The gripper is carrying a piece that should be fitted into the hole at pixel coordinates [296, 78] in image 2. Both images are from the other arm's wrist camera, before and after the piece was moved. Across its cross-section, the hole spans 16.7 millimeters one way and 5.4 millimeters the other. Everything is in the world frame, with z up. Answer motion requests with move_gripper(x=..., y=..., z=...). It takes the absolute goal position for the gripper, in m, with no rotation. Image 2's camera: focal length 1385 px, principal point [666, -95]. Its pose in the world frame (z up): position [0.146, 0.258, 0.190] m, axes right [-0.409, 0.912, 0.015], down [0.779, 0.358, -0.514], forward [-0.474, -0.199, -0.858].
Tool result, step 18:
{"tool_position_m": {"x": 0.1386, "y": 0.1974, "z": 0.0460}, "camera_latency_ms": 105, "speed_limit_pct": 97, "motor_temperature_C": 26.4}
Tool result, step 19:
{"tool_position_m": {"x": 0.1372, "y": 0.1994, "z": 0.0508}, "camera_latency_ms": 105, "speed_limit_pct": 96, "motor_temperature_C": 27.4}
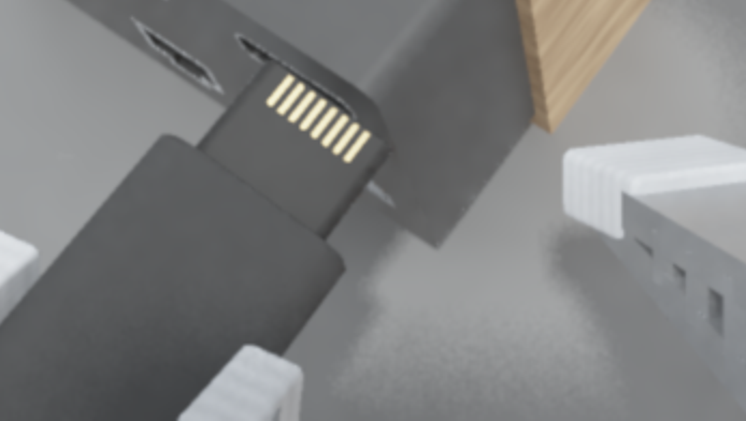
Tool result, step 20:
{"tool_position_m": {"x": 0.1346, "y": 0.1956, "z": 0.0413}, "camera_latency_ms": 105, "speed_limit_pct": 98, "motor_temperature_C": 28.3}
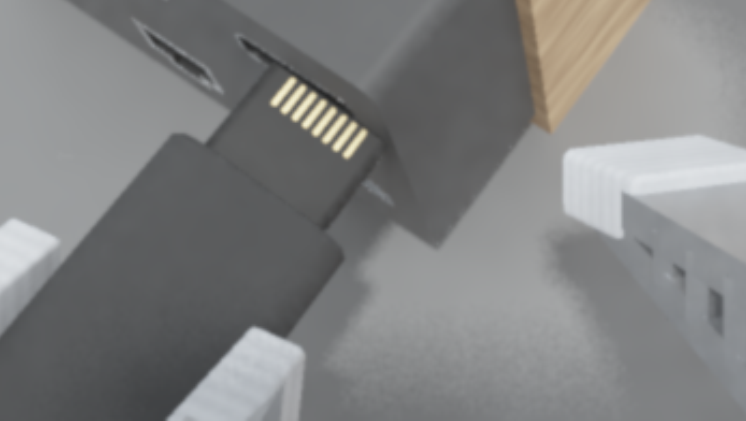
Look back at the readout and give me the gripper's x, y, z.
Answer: {"x": 0.1346, "y": 0.1956, "z": 0.0413}
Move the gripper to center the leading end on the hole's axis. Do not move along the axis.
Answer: move_gripper(x=0.1337, y=0.1899, z=0.0407)
